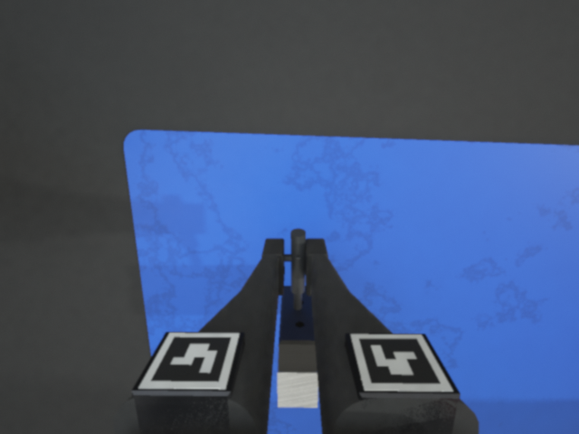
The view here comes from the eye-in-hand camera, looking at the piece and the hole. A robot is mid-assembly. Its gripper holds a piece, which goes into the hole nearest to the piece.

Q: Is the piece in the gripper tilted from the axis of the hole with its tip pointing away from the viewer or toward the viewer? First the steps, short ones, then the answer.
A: If it were straight, the piece would be seen about 55° from end-on
It's seen about 44° from end-on
Its back end leans 55 - 44 = 11° toward the viewer, so its tip points away from the viewer
So: Away
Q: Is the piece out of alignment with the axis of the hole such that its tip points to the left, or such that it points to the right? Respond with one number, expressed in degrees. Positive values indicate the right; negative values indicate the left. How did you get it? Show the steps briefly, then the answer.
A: Tip at [297, 307]
30 mm back along its center line: [298, 260]
If it were straight, that would be at [297, 254]
The difference has a component of 0.2 px to the right
At about 2.12 px/mm, that's 0.2 / 2.12 = 0.1 mm
Its back end leans asin(0.1 / 30) = 0° that way
So: 0
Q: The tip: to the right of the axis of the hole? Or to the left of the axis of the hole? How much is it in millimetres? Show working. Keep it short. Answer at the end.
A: Tip at [297, 307], hole at [299, 302]
Gap along the axis ≈ 0.5 mm
Pushed straight in, it lands at [297, 308]
Its miss has a component of 1.6 px to the left
Scale that way ≈ 1.93 px/mm
Offset = 1.6 / 1.93 = 0.8 mm
So: 0.8 mm left
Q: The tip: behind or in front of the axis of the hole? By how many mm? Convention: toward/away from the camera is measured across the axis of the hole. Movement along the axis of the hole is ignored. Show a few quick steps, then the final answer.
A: Tip at [297, 307], hole at [299, 302]
Gap along the axis ≈ 0.5 mm
Pushed straight in, it lands at [297, 308]
Its miss has a component of 5.9 px toward the viewer
Scale that way ≈ 1.13 px/mm
Offset = 5.9 / 1.13 = 5.2 mm
So: 5.2 mm in front
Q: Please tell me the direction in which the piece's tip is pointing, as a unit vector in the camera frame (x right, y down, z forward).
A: [0.01, 0.86, 0.51]
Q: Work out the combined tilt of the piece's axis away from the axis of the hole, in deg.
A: 11
